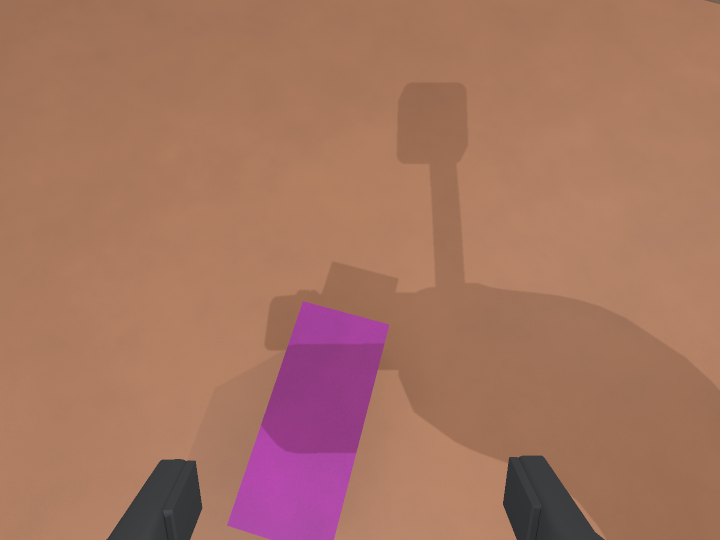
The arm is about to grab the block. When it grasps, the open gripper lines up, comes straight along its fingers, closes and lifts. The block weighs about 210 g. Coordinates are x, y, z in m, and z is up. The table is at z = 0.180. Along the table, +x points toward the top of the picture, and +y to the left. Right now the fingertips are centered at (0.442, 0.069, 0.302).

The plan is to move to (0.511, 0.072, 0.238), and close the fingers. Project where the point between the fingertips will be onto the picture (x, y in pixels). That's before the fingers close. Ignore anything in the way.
(348, 307)

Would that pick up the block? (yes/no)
yes

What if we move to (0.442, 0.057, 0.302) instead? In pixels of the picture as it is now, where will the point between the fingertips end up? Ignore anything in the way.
(398, 481)

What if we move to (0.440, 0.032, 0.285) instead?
(473, 487)

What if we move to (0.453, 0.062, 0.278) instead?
(375, 441)

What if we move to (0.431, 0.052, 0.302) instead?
(417, 528)

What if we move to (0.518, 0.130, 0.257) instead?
(211, 278)

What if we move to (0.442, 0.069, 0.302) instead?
(354, 482)
